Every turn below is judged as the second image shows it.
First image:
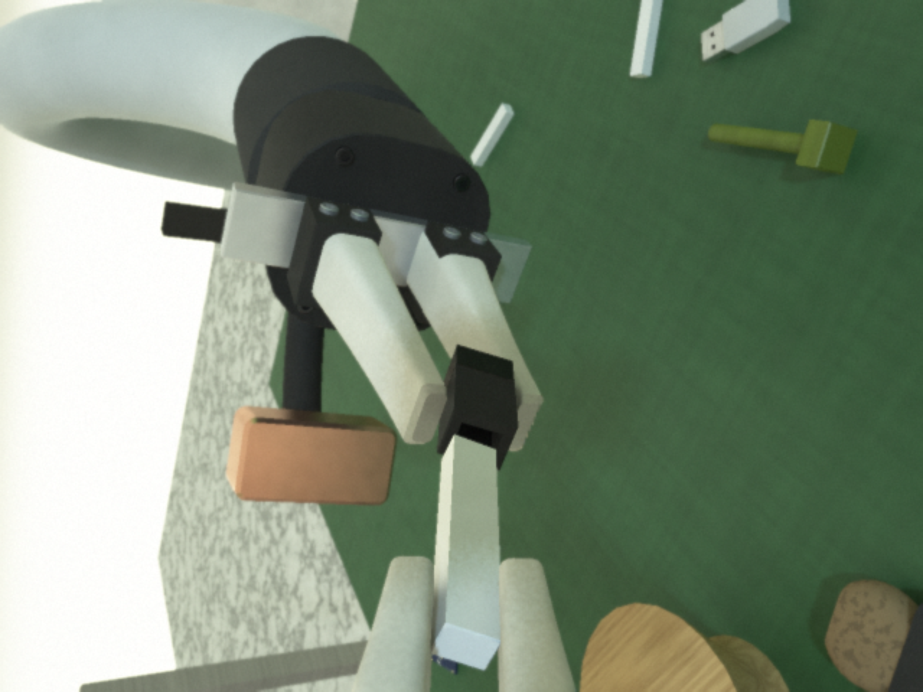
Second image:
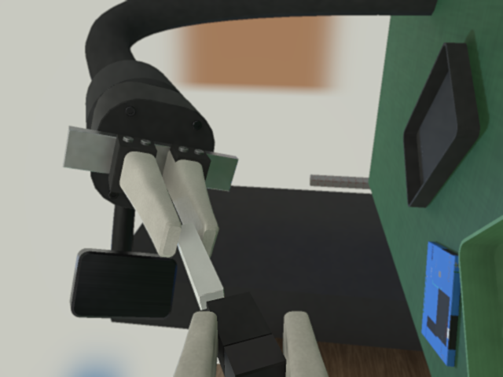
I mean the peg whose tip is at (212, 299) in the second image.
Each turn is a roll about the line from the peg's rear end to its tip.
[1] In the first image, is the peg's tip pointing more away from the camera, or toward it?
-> Away
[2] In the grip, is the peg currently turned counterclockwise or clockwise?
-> Counterclockwise
